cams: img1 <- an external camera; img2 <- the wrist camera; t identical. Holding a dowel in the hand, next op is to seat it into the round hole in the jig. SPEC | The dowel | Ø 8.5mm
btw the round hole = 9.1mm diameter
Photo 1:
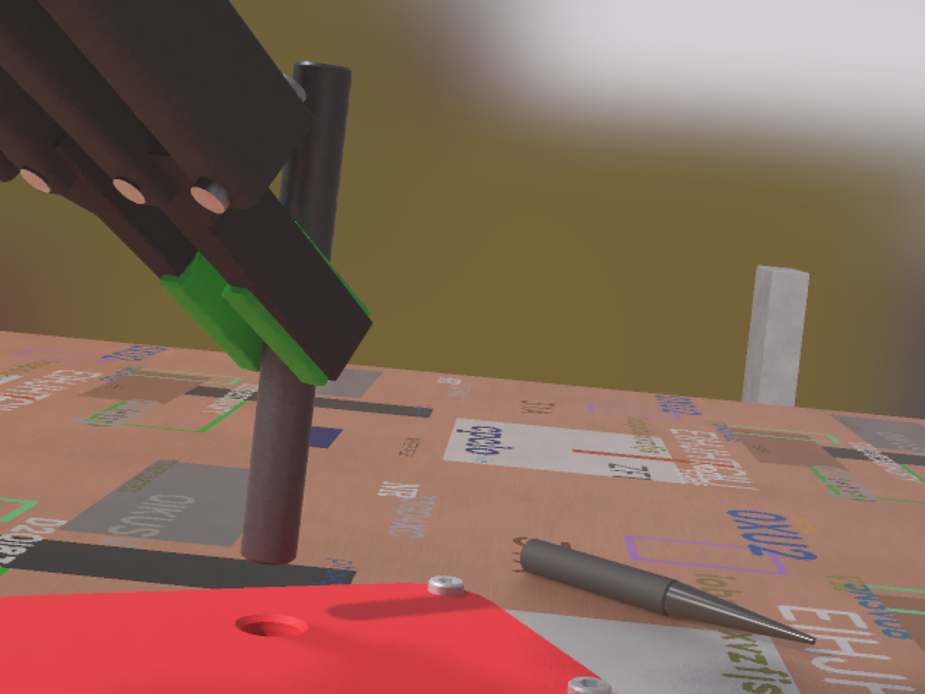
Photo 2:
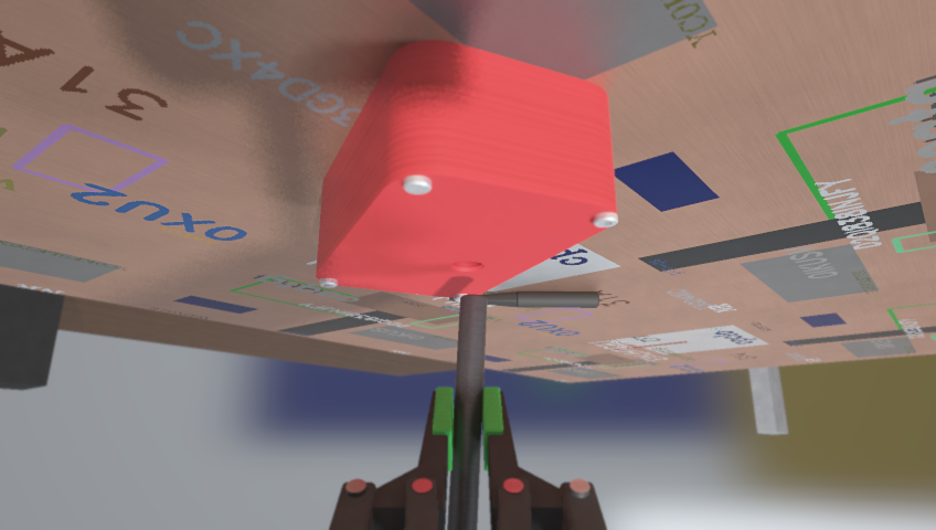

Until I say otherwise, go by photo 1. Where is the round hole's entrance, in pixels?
(271, 625)
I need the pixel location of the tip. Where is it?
(268, 557)
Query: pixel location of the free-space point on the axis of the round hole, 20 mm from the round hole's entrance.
(281, 494)
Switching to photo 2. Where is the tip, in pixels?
(473, 297)
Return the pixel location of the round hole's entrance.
(467, 266)
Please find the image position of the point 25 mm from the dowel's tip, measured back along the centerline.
(469, 378)
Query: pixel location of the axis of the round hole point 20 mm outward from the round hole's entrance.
(467, 329)
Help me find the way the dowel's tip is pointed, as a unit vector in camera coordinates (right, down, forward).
[0.05, -0.95, 0.29]
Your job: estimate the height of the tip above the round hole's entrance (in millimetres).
10.0
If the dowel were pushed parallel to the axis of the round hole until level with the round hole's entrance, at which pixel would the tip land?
(473, 266)
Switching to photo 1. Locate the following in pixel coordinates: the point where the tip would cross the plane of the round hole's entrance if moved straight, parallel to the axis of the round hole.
(263, 621)
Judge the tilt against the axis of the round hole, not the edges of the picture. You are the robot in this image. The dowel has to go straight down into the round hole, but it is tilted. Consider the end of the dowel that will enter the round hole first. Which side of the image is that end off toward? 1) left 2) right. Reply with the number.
1
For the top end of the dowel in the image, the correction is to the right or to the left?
left
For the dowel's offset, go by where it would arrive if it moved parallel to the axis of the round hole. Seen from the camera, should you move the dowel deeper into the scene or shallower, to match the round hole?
Shallower
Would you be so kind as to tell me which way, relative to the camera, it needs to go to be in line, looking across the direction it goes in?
Toward the camera
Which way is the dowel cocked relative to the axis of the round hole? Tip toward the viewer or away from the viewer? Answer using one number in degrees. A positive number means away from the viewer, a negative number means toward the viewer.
2
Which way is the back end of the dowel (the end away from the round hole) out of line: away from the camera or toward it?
Toward it
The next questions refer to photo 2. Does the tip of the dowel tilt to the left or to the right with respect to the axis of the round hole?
right
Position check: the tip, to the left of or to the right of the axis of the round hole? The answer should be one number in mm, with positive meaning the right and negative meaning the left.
2.1
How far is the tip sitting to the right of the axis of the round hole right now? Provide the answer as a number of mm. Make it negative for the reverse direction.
2.1
